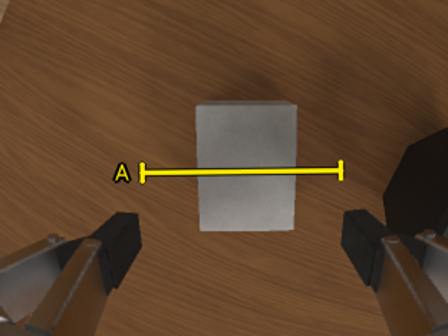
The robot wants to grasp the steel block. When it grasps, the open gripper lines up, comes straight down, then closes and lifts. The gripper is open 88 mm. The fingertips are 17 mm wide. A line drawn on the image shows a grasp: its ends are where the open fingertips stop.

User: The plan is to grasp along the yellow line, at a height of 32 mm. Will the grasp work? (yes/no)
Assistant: yes
